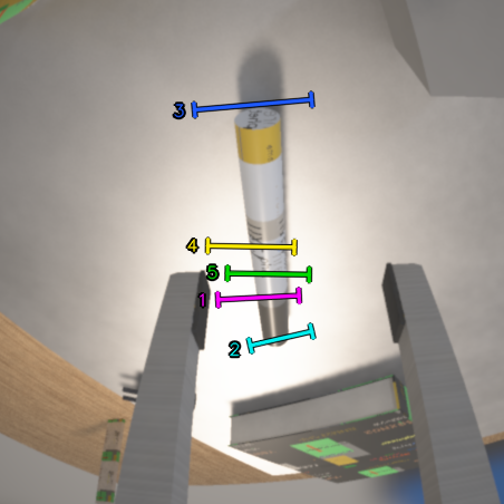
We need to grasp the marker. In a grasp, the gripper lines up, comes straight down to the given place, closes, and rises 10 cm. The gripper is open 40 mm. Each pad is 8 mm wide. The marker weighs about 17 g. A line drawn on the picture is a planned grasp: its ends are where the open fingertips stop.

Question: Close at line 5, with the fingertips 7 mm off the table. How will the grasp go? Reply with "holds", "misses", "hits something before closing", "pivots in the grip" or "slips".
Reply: holds
